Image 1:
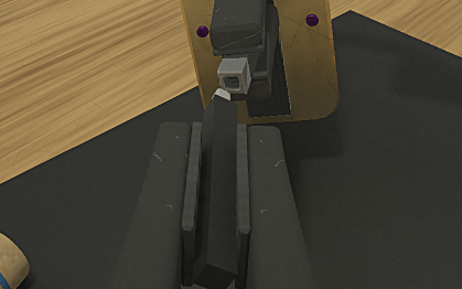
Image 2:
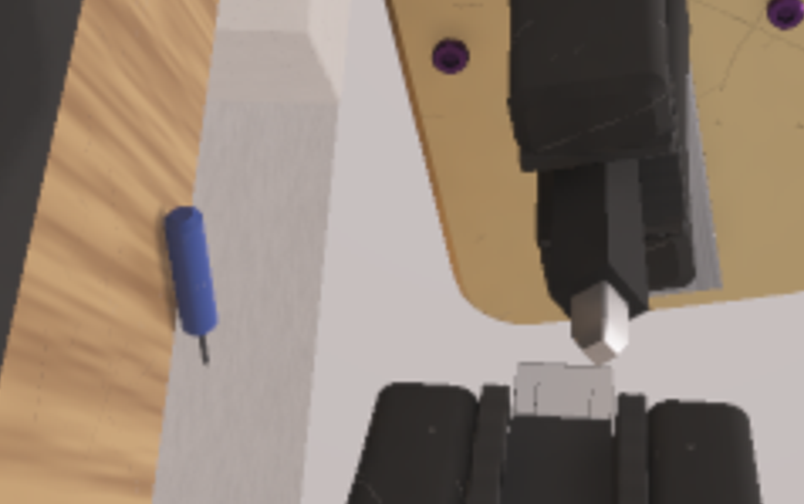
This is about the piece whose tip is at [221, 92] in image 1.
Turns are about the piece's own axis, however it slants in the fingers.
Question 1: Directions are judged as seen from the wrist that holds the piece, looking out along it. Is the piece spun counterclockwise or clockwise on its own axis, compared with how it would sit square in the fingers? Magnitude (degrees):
26° clockwise
